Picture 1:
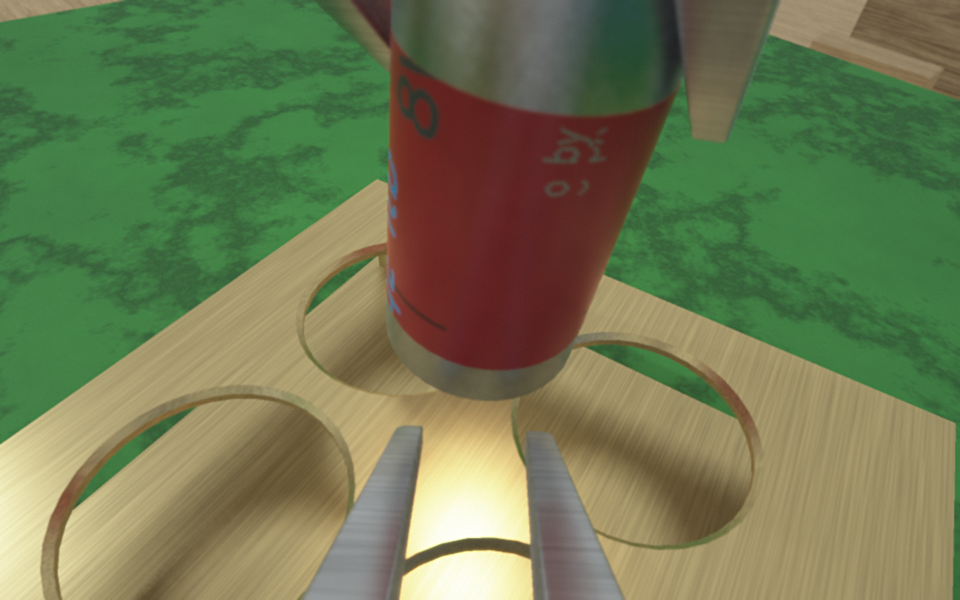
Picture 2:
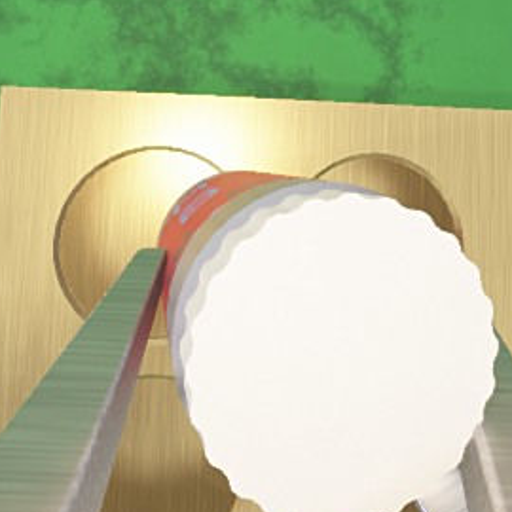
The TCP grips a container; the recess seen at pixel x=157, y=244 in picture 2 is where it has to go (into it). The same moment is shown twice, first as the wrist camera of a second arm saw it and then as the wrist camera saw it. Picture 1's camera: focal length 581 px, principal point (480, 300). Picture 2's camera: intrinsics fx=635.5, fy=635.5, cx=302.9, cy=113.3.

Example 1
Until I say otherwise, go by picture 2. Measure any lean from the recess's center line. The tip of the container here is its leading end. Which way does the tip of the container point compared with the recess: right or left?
Left
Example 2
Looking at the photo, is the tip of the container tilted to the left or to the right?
To the left.
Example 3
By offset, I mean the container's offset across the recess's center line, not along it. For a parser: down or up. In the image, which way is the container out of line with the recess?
down
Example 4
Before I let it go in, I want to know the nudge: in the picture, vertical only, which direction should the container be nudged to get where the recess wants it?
Up
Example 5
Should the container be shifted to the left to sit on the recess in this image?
Yes
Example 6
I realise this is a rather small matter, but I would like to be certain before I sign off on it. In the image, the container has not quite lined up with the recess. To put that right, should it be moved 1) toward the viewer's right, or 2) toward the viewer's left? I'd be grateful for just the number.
2
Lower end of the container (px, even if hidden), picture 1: (480, 324)
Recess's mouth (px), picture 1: (406, 308)
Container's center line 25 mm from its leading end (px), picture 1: (493, 260)
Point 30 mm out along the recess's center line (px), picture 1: (402, 230)
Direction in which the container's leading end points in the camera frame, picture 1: [-0.13, 0.67, 0.73]
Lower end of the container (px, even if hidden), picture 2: (238, 250)
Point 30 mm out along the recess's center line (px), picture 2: (150, 258)
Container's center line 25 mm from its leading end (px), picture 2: (251, 263)
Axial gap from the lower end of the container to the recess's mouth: 9.1 mm
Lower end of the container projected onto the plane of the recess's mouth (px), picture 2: (236, 246)
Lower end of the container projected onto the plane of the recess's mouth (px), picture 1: (478, 346)
